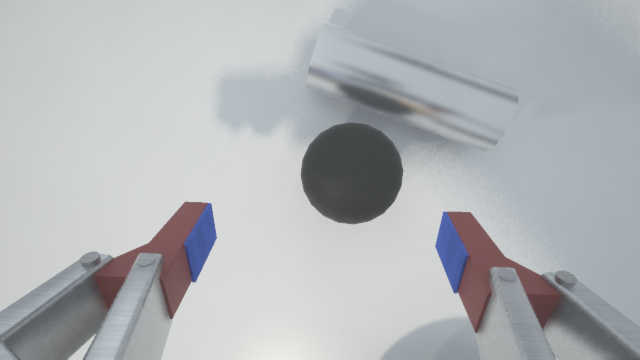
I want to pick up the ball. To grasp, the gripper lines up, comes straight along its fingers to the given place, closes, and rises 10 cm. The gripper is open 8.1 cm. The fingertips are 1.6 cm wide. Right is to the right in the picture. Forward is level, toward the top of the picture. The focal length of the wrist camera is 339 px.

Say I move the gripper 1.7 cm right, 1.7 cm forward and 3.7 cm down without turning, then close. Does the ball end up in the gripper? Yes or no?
Yes

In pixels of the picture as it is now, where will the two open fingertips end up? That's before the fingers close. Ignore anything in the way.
(275, 177) and (448, 183)
